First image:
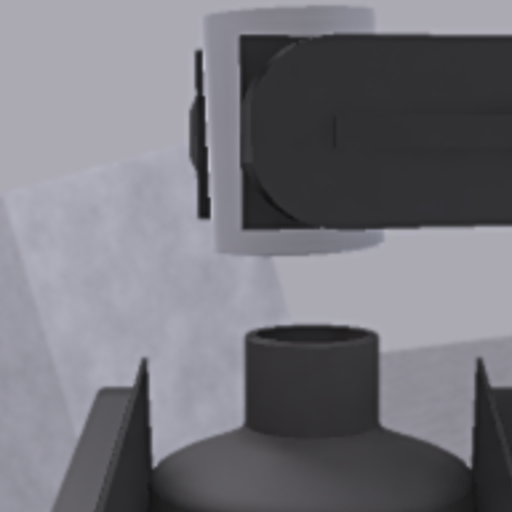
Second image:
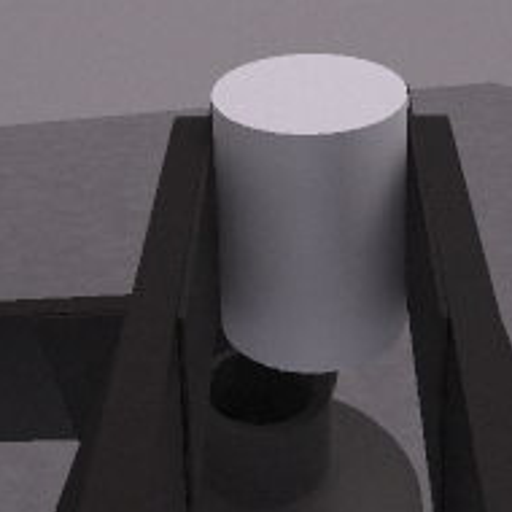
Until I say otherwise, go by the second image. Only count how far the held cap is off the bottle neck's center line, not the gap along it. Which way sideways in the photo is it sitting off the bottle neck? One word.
right
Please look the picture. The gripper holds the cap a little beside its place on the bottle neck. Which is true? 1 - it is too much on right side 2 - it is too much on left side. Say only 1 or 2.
1
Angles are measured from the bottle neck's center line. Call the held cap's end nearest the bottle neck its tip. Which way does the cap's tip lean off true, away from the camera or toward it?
Toward
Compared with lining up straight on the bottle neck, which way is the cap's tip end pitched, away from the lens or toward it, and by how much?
Toward the lens, 3°
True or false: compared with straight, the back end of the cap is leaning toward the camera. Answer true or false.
false
